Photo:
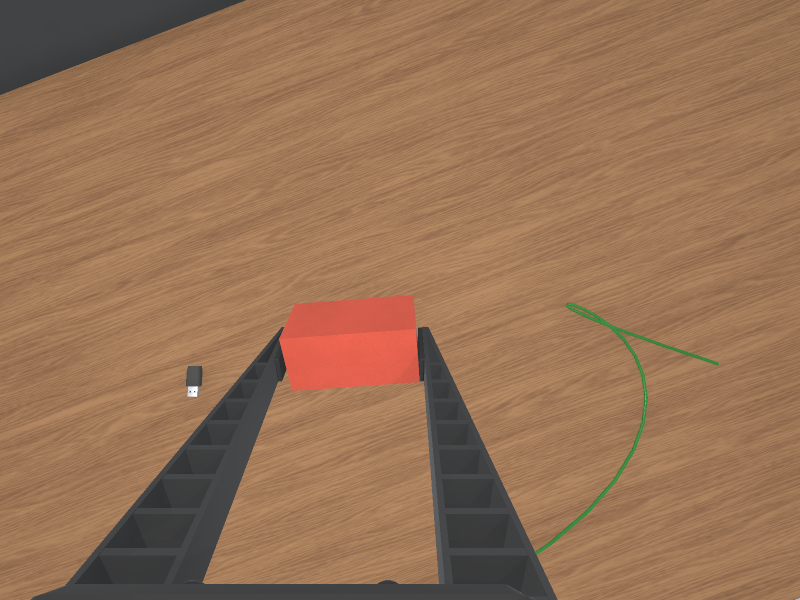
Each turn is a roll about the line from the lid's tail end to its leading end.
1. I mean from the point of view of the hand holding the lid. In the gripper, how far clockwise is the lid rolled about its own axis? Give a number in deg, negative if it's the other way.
-5
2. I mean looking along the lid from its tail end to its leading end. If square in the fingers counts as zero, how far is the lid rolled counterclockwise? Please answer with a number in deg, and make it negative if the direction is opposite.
5
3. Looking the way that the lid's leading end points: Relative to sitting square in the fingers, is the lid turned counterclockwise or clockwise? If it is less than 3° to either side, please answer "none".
counterclockwise
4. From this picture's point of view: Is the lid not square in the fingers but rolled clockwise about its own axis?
no
